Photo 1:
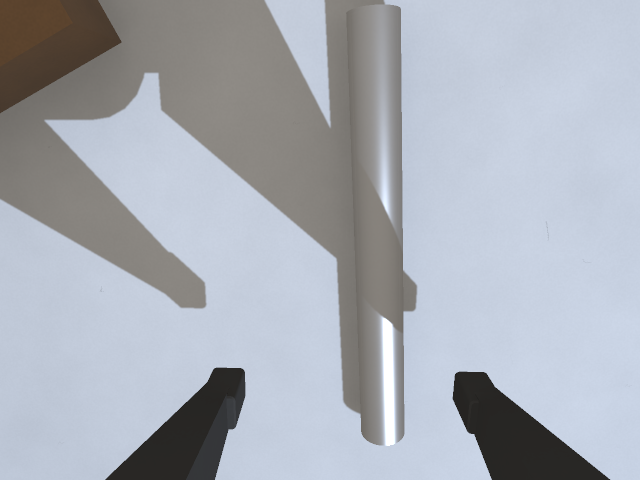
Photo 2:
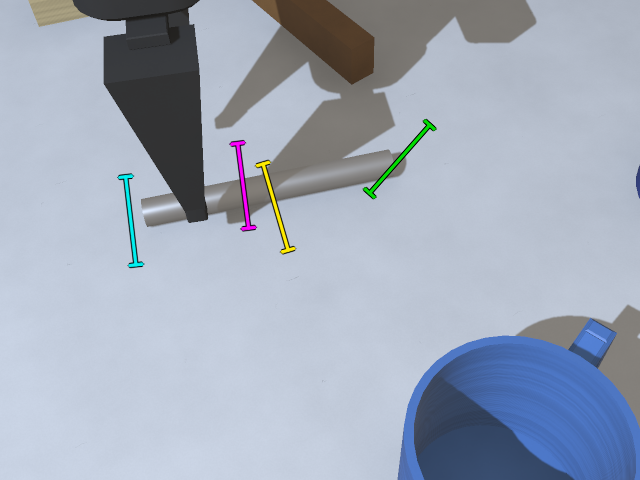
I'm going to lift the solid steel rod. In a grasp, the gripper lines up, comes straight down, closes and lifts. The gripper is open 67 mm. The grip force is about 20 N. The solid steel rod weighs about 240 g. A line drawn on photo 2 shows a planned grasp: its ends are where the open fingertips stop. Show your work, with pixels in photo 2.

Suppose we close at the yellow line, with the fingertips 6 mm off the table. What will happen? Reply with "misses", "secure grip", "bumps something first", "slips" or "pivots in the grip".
Open fingertips: [263, 164] and [288, 250]
Way in: clear.
The fingers overlap it by 11 mm from their tips.
Width at the pads: 15 mm
Once gripped, the pads press on it head-on.
Weight: about 240 g
Center of mass: [269, 187], 0 mm horizontally from the middle of where it's gripped
The pads can hold that.
Answer: secure grip
